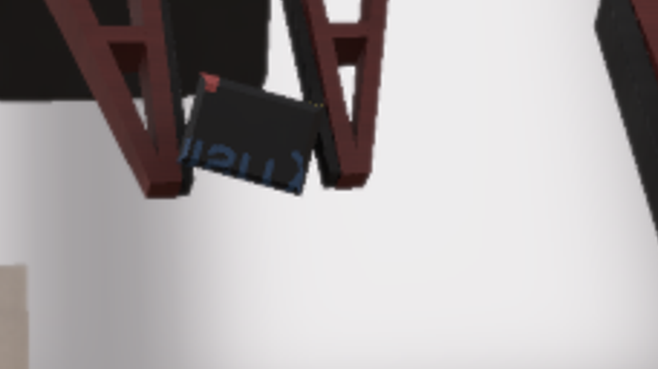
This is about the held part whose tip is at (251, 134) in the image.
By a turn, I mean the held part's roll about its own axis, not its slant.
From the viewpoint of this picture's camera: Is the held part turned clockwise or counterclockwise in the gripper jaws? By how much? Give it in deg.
18° clockwise
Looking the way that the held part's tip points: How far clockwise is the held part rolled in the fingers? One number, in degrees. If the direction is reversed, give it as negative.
-18
